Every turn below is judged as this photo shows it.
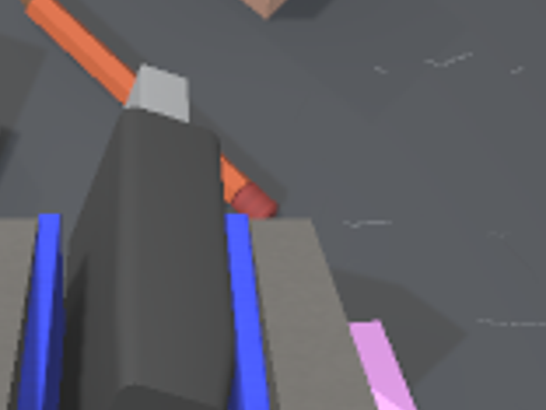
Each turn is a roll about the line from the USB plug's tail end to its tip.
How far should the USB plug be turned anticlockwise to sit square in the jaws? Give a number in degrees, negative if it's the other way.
20
